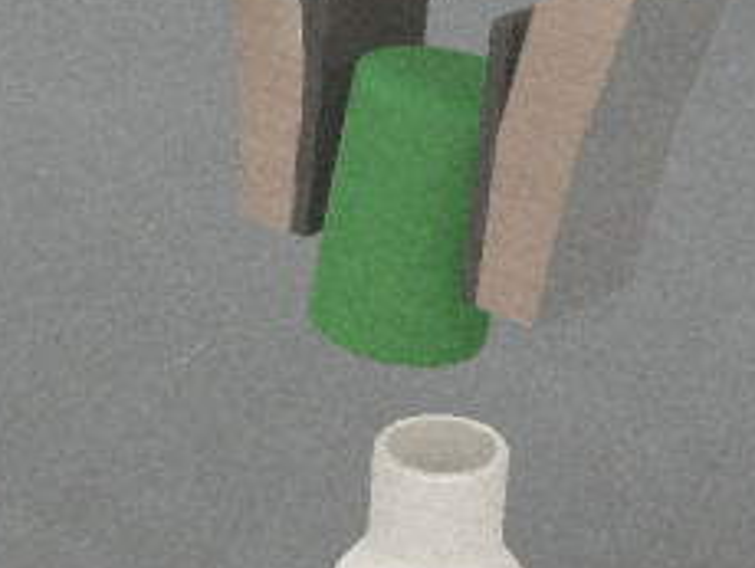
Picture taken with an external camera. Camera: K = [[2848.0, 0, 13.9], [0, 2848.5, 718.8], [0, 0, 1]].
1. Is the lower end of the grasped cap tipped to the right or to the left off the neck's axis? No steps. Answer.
left
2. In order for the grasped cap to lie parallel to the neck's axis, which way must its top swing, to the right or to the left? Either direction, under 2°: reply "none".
left
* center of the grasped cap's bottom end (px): [395, 324]
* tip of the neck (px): [441, 445]
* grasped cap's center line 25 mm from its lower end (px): [448, 92]
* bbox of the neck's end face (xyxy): [374, 413, 509, 479]
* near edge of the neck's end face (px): [439, 479]
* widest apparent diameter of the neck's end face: 135 px
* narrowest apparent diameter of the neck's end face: 65 px
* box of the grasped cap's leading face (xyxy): [306, 282, 485, 368]
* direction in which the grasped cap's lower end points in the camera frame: [-0.12, 0.81, 0.57]
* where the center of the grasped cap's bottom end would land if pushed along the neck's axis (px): [387, 443]
